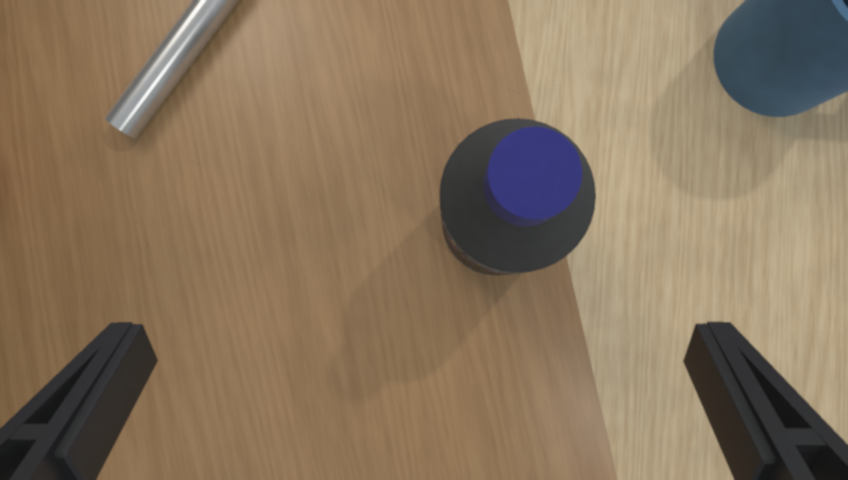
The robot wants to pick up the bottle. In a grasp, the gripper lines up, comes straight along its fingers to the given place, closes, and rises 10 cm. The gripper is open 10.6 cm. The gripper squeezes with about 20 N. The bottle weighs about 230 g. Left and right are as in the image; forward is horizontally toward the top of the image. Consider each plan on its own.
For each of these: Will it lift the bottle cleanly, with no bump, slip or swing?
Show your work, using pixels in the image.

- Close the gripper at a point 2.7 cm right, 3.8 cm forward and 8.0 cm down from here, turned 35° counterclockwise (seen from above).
Open fingertips: [381, 295] and [638, 110]
Their height above the table: 12.9 cm
Way in: clear.
The fingers overlap it by 2.4 cm from their tips.
Width at the pads: 2.8 cm
Once gripped, the pads press on it about 25° from head-on.
Weight: about 230 g
Center of mass: [505, 208]
The pads can hold that.
Answer: Yes.

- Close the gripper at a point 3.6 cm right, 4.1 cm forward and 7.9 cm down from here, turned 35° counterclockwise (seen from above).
Open fingertips: [407, 287] and [665, 102]
Their height above the table: 13.1 cm
Way in: clear.
The fingers overlap it by 1.9 cm from their tips.
Width at the pads: 2.7 cm
Once gripped, the pads press on it about 5° from head-on.
Weight: about 230 g
Center of mass: [505, 208]
The pads can hold that.
Answer: Yes.
